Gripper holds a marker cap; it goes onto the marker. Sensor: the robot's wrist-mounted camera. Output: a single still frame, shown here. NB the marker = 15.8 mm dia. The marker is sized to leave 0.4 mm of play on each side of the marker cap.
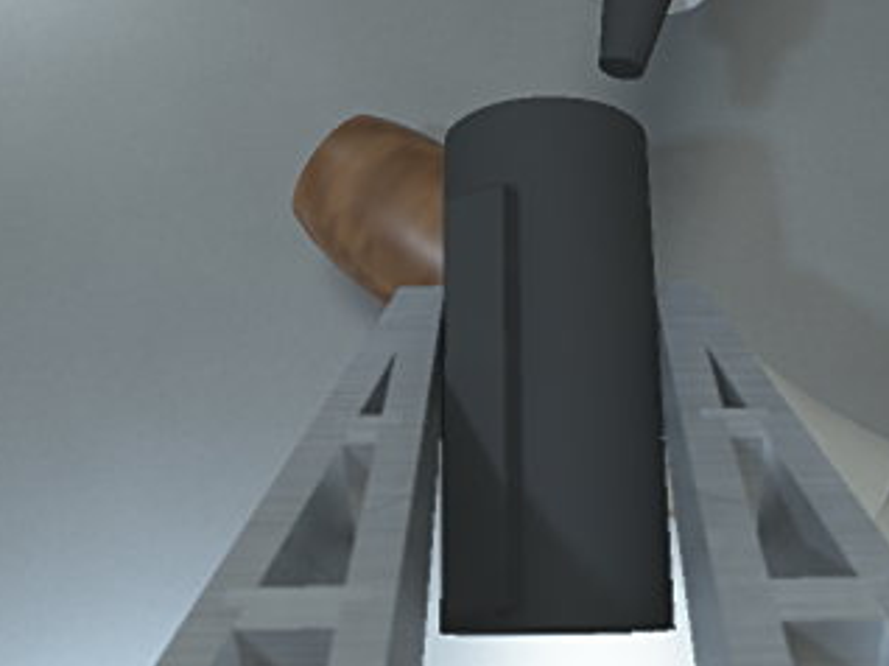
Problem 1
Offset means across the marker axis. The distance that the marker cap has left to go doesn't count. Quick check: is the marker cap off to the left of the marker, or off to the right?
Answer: It's off to the left.

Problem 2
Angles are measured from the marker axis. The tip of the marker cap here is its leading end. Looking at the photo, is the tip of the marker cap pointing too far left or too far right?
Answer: It's pointing too far left.

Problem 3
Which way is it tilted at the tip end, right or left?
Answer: left

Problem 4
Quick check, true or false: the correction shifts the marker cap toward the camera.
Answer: True

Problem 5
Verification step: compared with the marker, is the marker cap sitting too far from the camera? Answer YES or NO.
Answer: YES

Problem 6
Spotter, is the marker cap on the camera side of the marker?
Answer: No
